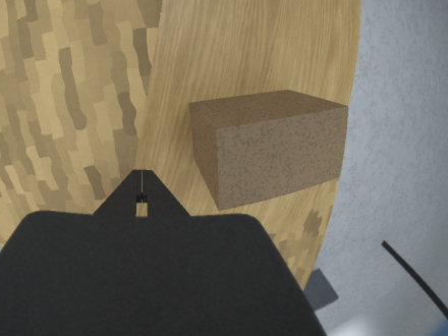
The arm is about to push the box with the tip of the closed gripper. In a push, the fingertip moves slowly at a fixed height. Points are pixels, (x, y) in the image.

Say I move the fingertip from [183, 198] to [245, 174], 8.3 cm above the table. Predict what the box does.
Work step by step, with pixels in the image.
In the image, it goes mostly right.
The center of mass is at [263, 137]. Projected to the push's height, it's at [287, 154].
The push's line passes through the center of mass.
Pushing right, through the center of mass, slides it with almost no turn.
Answer: It slides along with almost no turn.
